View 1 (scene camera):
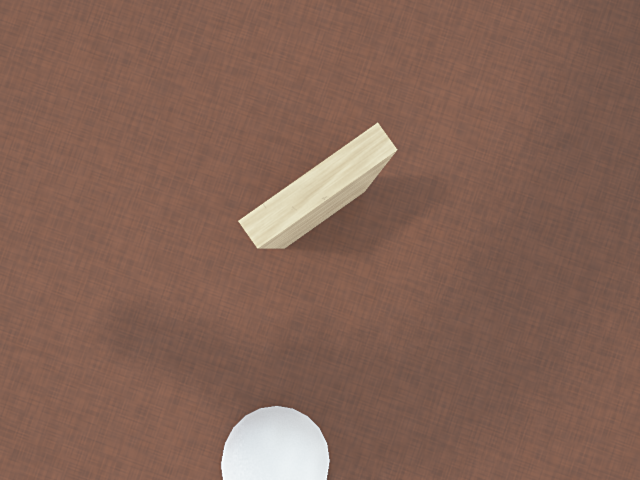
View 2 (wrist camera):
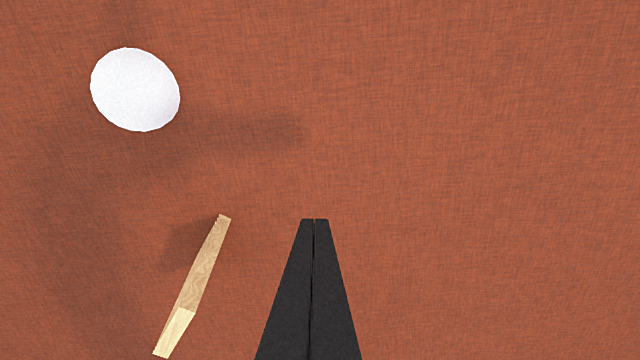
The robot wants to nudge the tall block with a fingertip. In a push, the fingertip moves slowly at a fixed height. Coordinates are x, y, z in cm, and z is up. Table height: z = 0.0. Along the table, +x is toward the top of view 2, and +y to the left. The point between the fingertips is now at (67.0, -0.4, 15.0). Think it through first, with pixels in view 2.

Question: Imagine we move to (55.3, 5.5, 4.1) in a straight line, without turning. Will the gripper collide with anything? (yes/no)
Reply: Path of the gripper's tip: (314, 225) to (253, 256)
Height above the table: 15.0 cm to 4.1 cm
Nothing is in the way.
Answer: no
